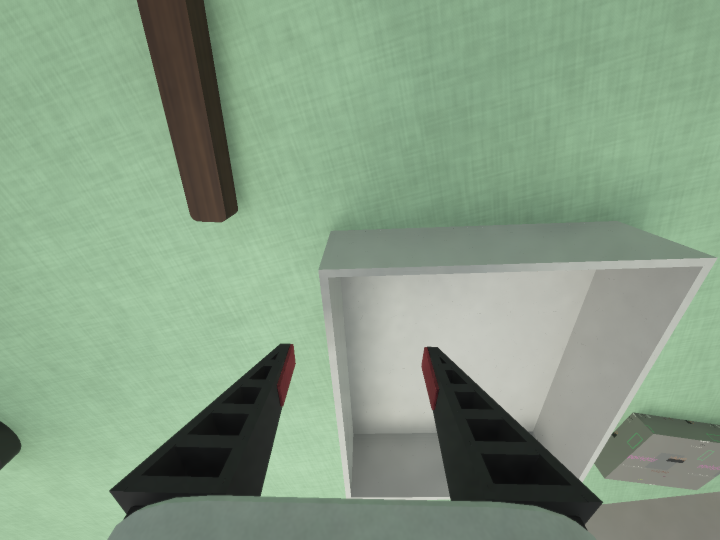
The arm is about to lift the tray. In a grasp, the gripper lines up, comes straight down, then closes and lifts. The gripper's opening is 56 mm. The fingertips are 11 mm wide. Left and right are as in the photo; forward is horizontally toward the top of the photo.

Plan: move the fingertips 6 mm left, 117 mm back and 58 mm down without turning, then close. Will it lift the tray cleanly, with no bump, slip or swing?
Yes

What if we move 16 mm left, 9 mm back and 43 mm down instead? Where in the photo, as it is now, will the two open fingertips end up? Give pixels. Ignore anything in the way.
(284, 311) and (379, 313)

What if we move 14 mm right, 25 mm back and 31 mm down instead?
(334, 348) and (431, 350)

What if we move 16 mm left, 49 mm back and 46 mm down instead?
(294, 358) and (378, 360)

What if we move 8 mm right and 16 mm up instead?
(306, 384) and (451, 387)
